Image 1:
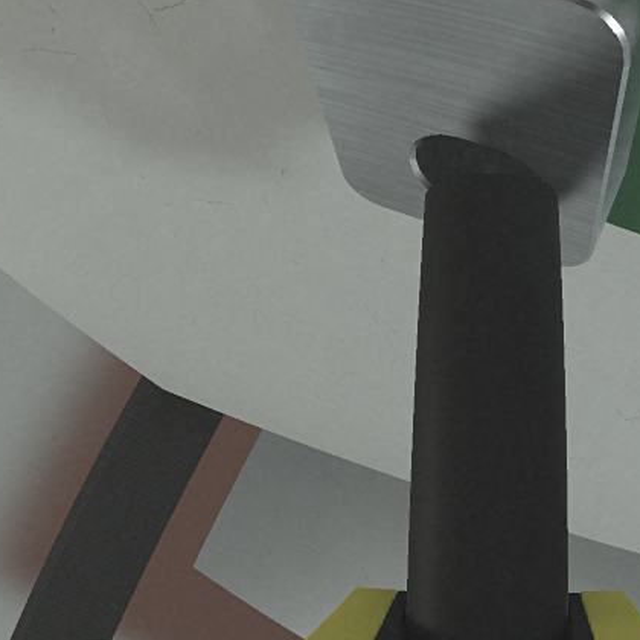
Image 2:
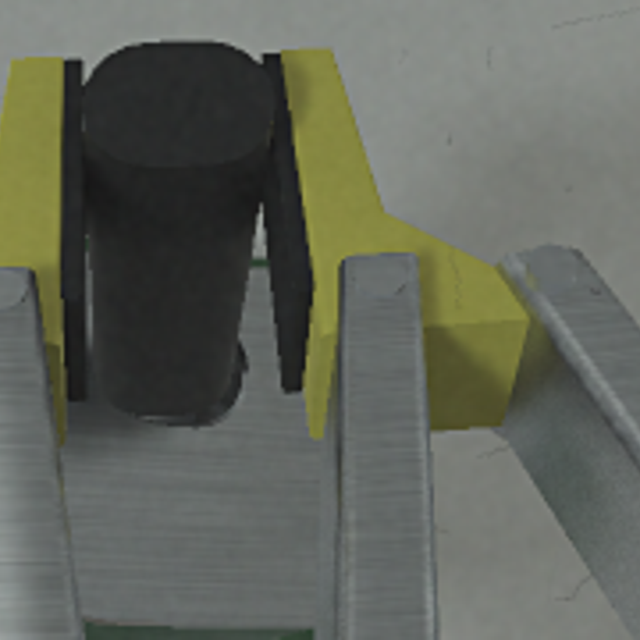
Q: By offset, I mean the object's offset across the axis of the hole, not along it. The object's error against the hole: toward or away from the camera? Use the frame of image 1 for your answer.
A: Toward
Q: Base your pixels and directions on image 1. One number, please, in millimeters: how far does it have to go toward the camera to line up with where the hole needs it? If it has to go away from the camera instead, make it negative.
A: -2.7 mm
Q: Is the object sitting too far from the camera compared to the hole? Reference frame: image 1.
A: No
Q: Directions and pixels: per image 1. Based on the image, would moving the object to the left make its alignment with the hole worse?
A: No
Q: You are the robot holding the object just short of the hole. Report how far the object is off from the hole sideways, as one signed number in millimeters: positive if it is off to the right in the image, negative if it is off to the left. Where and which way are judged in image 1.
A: +2.7 mm
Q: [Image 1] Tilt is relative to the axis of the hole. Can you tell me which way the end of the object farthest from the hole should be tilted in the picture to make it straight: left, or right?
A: Left
